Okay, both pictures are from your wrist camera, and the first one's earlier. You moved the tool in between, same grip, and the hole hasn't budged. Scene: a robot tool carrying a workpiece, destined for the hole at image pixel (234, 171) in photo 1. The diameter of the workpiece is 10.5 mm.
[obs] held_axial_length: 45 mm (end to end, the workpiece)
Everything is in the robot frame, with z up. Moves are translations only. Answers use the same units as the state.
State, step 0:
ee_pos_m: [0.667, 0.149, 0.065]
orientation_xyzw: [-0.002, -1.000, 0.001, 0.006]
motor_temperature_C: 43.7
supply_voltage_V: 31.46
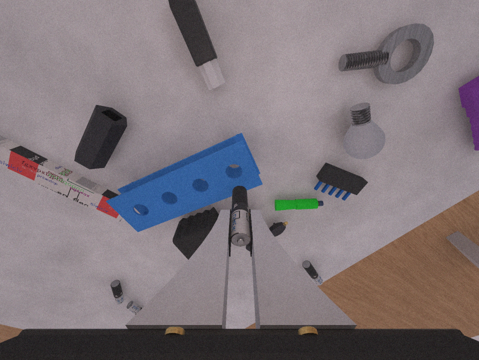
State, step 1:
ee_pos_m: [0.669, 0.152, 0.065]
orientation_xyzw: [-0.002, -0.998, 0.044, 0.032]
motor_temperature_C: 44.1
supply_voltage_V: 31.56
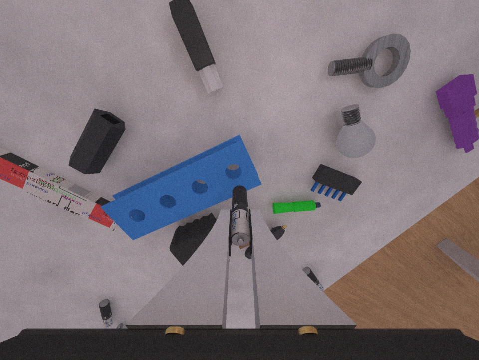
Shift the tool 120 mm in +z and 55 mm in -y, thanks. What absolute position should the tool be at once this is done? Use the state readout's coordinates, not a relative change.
[0.669, 0.097, 0.185]
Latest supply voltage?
31.56 V
